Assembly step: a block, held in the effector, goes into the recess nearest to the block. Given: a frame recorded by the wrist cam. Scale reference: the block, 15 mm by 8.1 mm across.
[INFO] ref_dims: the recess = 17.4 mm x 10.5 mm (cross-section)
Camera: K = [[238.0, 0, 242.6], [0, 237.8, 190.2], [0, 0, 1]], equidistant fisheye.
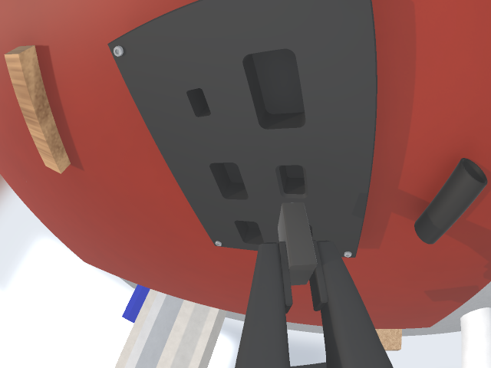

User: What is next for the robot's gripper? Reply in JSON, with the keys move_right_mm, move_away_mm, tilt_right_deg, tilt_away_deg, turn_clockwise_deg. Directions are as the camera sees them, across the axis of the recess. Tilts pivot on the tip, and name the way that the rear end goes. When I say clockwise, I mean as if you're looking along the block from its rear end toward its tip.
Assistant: {"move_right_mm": -1.7, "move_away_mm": 3.2, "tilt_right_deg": -16, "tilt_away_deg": 3, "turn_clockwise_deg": -15}
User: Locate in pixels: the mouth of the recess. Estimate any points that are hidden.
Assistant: (292, 182)
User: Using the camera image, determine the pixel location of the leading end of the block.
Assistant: (290, 216)
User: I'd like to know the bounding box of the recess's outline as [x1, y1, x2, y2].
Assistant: [277, 167, 305, 196]
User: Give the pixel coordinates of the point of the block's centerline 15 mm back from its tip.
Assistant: (295, 250)
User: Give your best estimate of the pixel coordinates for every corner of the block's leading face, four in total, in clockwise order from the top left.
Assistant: (281, 202), (304, 202), (297, 227), (277, 228)
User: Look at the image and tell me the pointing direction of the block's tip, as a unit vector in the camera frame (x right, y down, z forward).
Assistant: [0.00, -0.69, 0.72]
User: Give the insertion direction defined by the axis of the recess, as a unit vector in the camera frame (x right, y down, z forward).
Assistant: [0.28, -0.71, 0.65]
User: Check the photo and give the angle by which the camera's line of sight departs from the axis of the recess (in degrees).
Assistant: 44°
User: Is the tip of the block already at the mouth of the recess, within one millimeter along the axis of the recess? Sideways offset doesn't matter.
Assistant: no
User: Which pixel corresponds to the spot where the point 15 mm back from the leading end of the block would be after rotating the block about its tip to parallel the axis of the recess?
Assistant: (283, 250)
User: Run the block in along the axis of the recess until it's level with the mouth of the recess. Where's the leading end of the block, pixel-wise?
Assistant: (297, 178)
